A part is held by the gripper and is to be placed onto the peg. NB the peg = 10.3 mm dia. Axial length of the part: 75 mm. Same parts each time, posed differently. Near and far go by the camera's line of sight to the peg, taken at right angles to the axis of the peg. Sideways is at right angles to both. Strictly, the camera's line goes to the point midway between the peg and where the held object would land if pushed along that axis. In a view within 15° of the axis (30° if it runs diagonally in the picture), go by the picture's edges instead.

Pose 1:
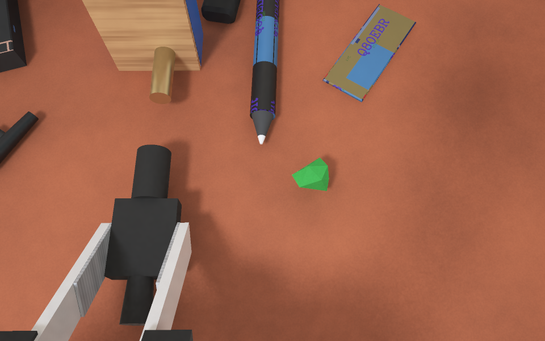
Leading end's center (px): (154, 151)
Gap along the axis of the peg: 28.3 mm

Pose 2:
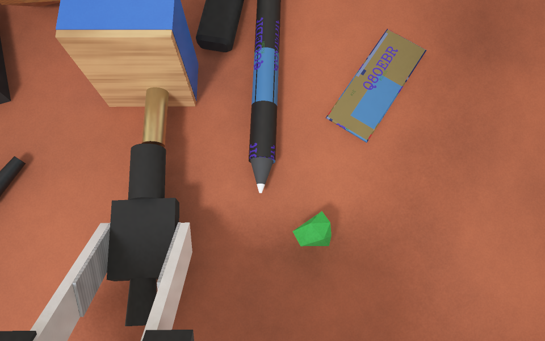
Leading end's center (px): (148, 149)
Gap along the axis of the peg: 2.5 mm

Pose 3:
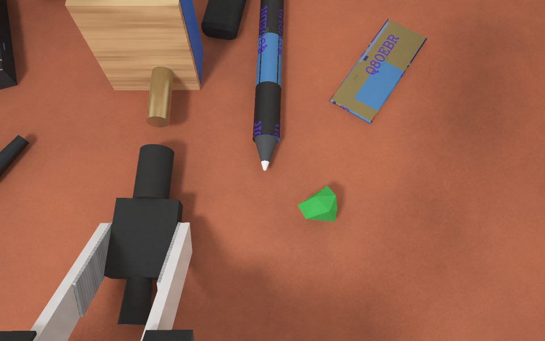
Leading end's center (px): (157, 150)
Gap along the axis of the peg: 12.0 mm

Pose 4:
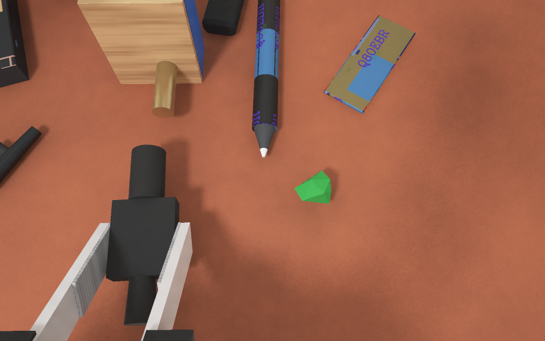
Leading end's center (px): (149, 151)
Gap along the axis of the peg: 22.8 mm

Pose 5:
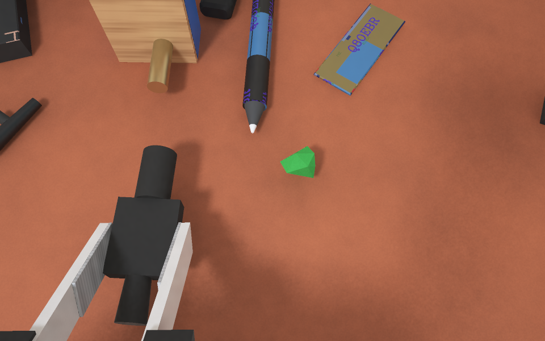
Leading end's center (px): (160, 152)
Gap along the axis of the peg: 39.2 mm

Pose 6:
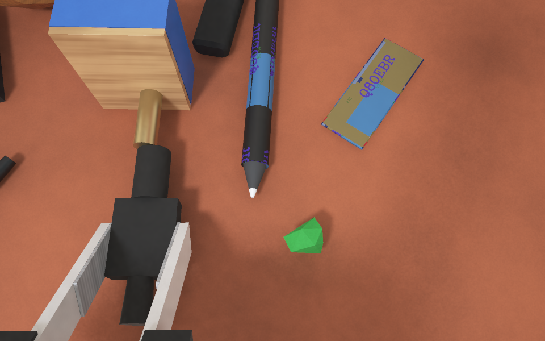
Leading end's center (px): (154, 151)
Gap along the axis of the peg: 0.5 mm

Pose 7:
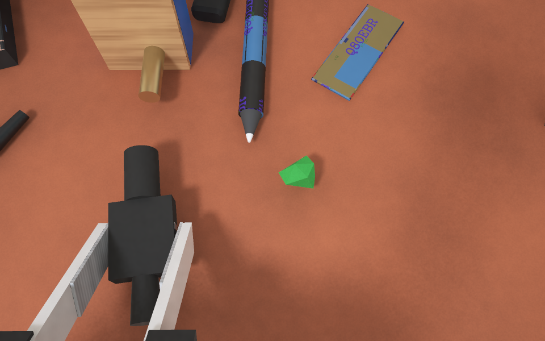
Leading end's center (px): (141, 152)
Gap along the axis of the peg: 30.6 mm

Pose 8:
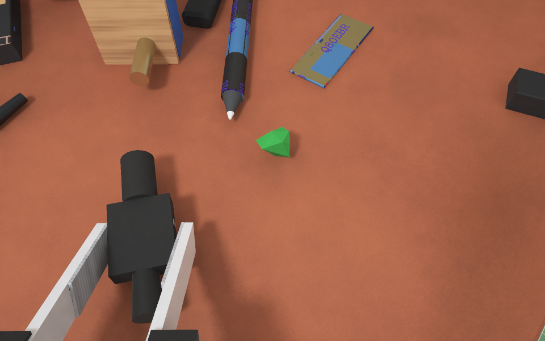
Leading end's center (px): (137, 159)
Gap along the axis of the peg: 51.6 mm
